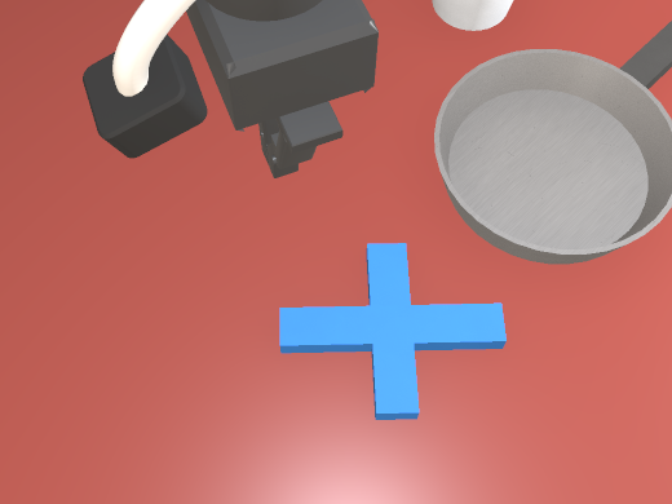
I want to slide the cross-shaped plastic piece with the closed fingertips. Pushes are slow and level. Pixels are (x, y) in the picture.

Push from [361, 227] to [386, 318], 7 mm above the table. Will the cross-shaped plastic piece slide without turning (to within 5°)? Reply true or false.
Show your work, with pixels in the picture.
In the picture, it goes mostly down.
The center of mass is at [391, 328].
The push's line passes through the center of mass.
Pushing down, through the center of mass, slides it with almost no turn.
Answer: true
